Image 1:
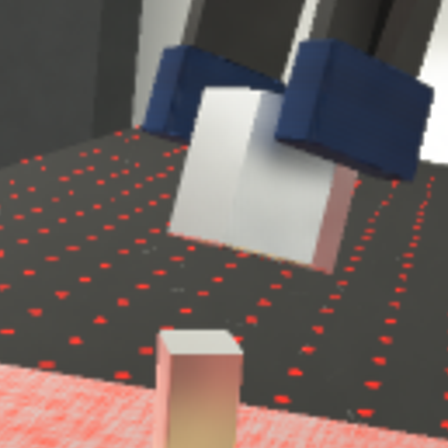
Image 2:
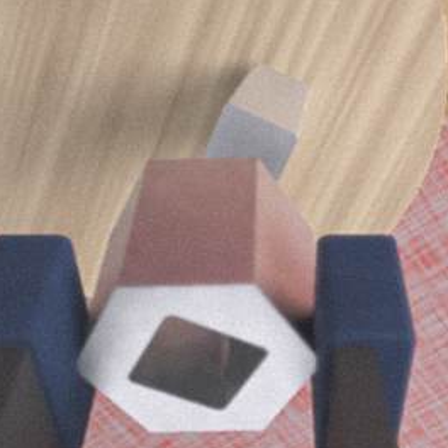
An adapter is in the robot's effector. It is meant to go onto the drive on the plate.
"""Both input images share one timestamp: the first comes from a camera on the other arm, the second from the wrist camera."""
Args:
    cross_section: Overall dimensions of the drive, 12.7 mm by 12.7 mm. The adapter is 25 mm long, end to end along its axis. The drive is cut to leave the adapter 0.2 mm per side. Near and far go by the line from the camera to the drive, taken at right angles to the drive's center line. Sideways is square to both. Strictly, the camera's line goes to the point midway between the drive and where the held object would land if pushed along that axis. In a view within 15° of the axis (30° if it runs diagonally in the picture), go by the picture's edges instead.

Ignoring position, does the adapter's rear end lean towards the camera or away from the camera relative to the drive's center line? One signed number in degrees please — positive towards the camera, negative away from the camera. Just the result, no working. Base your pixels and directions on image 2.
-12
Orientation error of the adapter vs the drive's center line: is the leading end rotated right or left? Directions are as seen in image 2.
left
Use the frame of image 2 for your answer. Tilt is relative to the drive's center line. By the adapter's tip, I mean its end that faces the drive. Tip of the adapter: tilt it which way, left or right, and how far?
12° to the right
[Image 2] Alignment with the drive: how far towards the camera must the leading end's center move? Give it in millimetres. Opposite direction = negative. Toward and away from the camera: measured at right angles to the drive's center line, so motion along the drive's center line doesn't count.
7.6
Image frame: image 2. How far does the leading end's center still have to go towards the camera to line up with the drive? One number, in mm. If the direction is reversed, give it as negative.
7.6
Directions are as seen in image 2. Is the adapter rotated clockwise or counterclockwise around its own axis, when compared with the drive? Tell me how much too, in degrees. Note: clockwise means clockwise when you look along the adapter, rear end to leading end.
clockwise, 5°
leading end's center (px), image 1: (251, 253)
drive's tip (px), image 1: (200, 342)
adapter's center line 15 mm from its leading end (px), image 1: (272, 168)
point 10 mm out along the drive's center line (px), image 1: (204, 286)
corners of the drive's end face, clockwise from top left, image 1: (158, 330), (227, 330), (244, 354), (170, 354)
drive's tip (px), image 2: (247, 154)
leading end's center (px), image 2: (210, 232)
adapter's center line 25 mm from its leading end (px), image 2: (197, 363)
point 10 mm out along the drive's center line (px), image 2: (237, 174)
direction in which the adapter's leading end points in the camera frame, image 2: [0.00, -0.65, 0.76]
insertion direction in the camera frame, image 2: [0.10, -0.42, 0.90]
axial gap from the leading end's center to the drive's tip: 15.8 mm
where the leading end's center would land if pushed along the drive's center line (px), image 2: (228, 195)
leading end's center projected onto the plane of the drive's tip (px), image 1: (243, 342)
